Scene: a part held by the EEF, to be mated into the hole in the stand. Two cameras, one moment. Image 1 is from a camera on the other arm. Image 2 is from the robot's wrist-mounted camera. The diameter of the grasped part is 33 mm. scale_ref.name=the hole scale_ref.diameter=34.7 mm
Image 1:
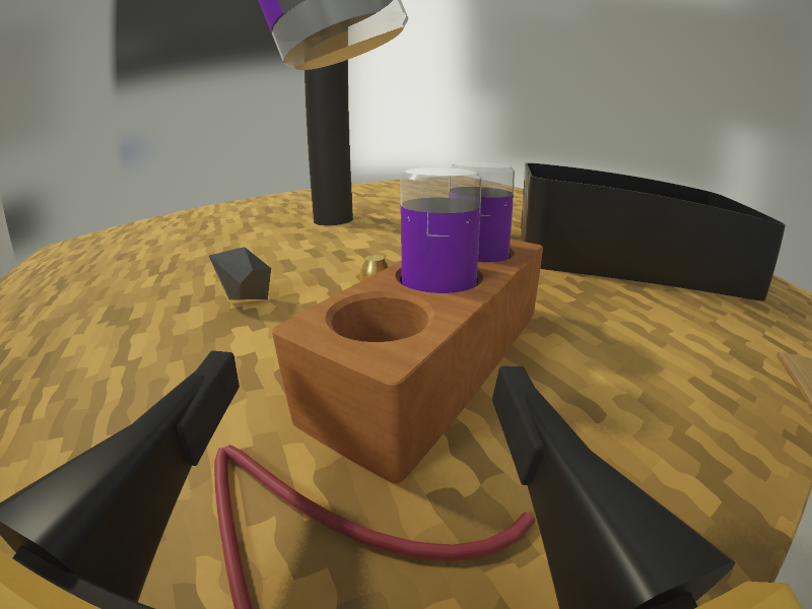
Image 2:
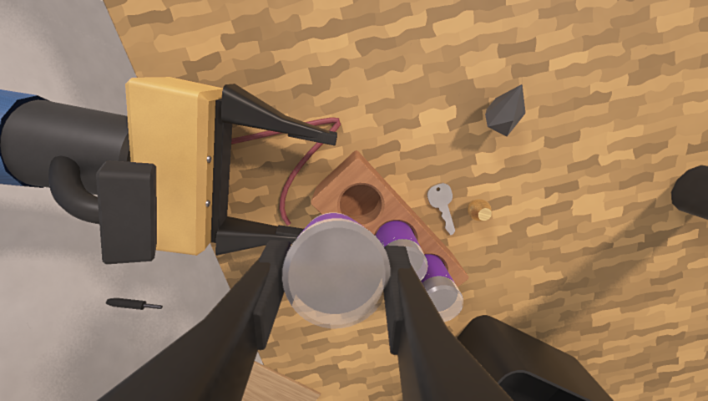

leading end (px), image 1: x=348, y=46
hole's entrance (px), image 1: x=379, y=313
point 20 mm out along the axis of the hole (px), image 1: x=377, y=259
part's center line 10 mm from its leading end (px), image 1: x=335, y=14
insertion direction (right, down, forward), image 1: [0.02, 0.89, 0.45]
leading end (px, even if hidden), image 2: x=332, y=243
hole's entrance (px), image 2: x=360, y=205
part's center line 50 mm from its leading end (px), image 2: x=335, y=262
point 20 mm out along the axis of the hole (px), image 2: x=362, y=214
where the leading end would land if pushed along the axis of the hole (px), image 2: x=337, y=196
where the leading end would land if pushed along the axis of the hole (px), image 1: x=363, y=343
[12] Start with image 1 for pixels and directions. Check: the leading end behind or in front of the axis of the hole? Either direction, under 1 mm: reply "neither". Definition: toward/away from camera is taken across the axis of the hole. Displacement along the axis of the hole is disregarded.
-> in front
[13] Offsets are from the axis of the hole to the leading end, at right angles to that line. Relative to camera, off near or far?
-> Near
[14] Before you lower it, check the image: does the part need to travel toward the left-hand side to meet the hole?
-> No
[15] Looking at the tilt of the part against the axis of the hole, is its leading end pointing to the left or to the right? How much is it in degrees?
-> right, 18°
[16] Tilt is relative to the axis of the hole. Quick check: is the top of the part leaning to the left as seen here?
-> Yes.
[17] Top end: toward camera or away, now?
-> away
